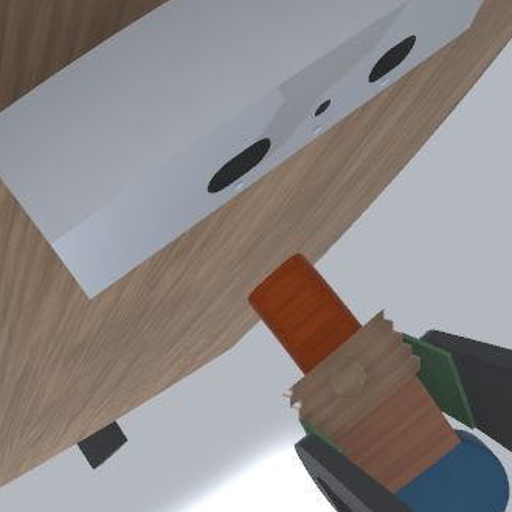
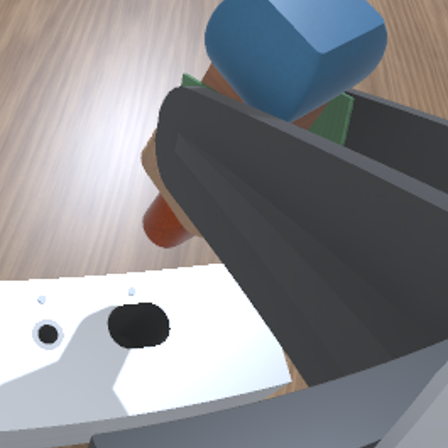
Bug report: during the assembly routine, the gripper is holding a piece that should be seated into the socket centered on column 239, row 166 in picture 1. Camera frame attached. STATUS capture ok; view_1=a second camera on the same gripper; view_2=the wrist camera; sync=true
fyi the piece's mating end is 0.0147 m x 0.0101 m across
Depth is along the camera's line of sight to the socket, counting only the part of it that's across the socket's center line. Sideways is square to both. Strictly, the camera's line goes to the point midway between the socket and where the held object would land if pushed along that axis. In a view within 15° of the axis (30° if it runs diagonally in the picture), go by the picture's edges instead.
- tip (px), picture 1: (274, 277)
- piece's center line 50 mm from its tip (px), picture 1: (427, 485)
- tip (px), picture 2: (171, 223)
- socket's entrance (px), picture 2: (139, 325)
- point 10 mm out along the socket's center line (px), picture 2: (158, 305)
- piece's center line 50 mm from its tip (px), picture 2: (289, 58)
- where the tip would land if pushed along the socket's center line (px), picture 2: (140, 263)
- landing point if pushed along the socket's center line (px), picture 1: (220, 210)
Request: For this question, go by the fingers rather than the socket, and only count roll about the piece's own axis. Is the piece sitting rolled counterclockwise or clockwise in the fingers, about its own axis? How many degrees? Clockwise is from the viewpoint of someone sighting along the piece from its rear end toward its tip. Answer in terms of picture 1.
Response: counterclockwise, 20°
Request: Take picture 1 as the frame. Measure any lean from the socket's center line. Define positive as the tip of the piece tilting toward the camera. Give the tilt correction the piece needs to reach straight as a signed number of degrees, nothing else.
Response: 2
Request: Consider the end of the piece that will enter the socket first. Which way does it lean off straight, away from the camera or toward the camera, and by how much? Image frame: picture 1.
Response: Away from the camera, 2°
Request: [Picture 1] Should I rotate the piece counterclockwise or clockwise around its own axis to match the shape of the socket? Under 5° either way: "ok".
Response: clockwise
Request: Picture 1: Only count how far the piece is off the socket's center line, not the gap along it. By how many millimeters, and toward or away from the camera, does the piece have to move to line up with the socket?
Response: 13.1 mm toward the camera.
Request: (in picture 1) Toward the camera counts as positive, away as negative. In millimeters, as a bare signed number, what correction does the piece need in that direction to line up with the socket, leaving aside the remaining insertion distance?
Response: 13.1
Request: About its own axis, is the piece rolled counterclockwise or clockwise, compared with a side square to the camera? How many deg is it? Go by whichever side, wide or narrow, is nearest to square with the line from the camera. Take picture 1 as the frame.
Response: counterclockwise, 4°
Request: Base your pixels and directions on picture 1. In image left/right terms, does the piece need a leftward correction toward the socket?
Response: No
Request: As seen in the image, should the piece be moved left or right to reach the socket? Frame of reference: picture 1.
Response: Right
